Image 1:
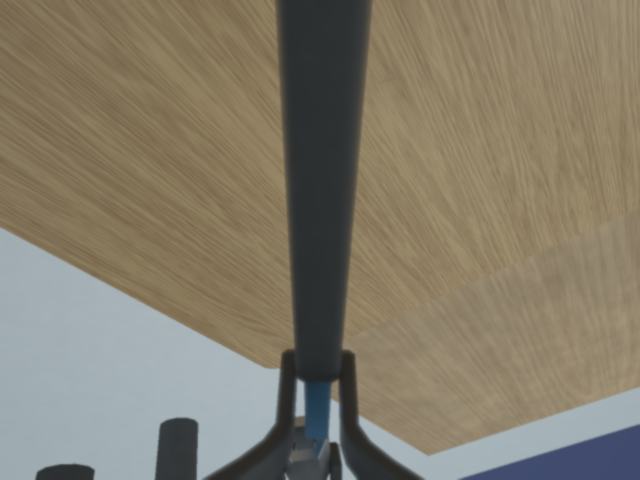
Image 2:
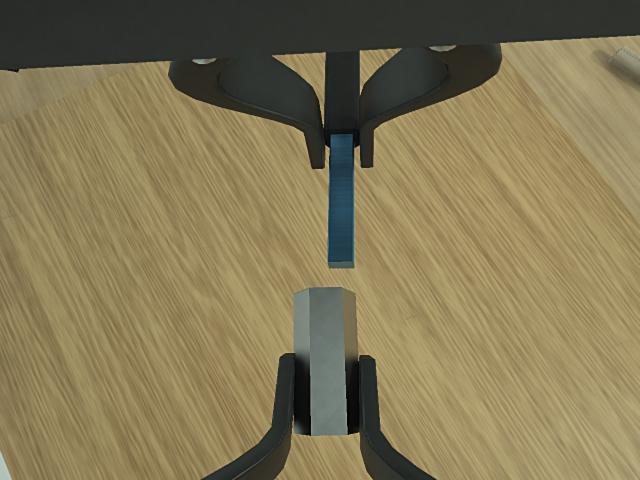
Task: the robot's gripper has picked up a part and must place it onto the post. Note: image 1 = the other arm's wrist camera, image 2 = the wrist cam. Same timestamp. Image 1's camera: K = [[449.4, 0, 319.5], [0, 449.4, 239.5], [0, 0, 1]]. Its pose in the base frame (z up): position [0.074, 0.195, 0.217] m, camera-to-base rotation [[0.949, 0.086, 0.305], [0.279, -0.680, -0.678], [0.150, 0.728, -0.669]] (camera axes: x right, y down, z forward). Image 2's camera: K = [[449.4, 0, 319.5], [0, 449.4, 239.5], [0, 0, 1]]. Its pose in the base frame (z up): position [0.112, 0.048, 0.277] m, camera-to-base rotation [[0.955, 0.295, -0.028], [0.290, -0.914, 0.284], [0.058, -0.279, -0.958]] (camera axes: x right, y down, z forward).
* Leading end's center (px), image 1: (303, 437)
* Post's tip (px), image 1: (317, 427)
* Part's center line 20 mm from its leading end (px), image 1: (307, 461)
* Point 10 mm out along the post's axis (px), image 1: (316, 441)
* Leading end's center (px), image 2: (324, 292)
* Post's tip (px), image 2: (341, 265)
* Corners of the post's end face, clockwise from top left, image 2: (327, 261), (353, 261), (354, 268), (329, 268)
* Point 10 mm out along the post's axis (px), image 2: (340, 306)
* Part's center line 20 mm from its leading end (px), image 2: (326, 380)
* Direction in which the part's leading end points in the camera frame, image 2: [-0.02, -0.95, 0.32]
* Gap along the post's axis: 7 mm
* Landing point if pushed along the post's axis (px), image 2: (325, 265)
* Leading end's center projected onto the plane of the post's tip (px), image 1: (302, 427)
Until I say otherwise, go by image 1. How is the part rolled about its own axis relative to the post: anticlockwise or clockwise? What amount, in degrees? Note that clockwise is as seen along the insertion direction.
7.6 degrees clockwise
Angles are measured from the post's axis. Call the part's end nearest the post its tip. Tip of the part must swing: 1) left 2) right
2
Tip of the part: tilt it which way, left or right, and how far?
2.5° to the right
